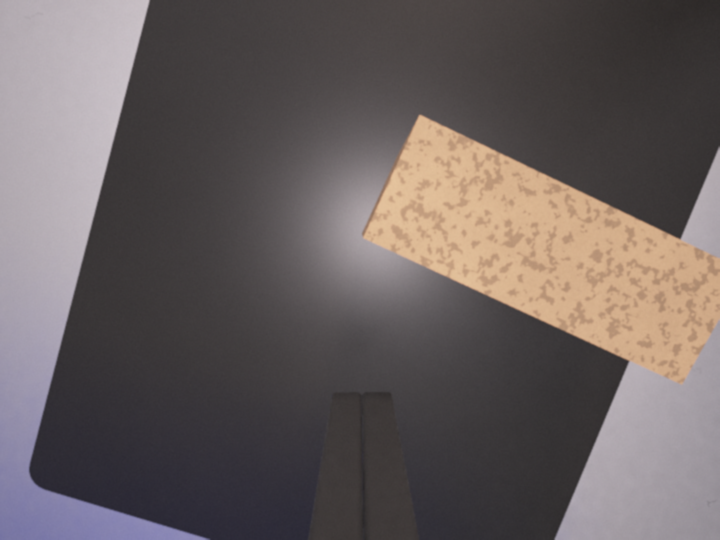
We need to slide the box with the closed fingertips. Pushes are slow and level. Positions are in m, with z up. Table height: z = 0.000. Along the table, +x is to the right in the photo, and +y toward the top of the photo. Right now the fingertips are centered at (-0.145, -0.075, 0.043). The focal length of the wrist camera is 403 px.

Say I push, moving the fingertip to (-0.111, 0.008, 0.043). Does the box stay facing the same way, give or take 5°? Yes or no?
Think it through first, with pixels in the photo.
The push goes from (361, 406) to (452, 188).
In the photo, it goes mostly up.
The center of mass is at (511, 248). Projected to the push's height, it's at (519, 249).
The push's line passes left of the center of mass.
Pushing up, left of the center of mass, turns it clockwise.
Answer: No
